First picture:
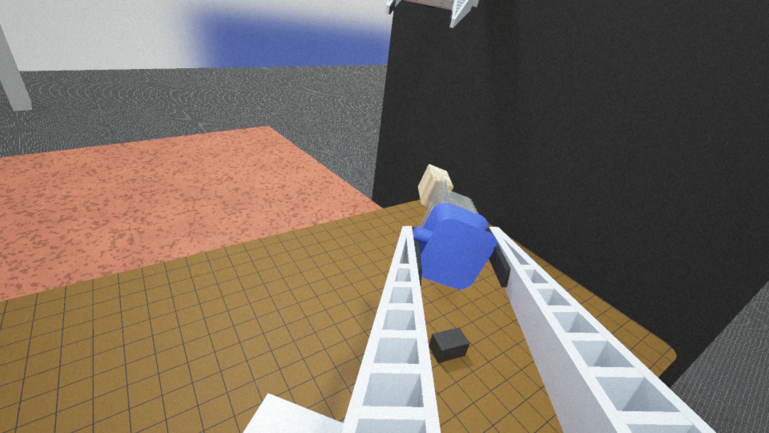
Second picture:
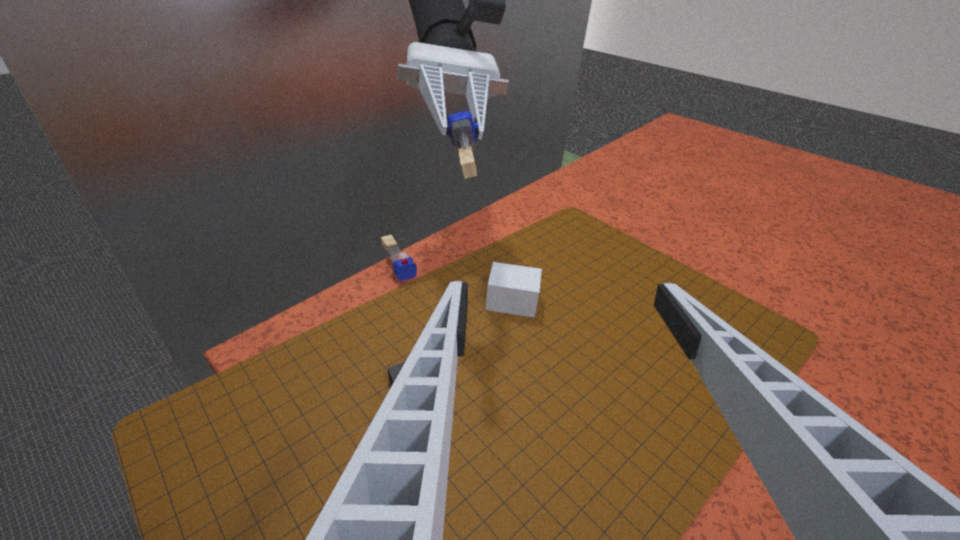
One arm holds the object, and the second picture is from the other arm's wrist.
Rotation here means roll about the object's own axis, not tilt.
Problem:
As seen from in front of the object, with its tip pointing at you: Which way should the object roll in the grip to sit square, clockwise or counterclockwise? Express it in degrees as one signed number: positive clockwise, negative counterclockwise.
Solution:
+21.7
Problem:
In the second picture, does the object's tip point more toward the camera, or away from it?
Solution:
Toward
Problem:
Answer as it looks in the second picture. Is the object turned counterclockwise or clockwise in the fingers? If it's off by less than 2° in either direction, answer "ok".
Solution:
Counterclockwise
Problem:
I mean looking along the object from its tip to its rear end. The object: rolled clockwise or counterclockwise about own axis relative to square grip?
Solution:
Counterclockwise
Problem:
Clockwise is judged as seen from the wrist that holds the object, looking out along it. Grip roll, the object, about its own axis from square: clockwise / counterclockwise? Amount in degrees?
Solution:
Clockwise, 21.7°
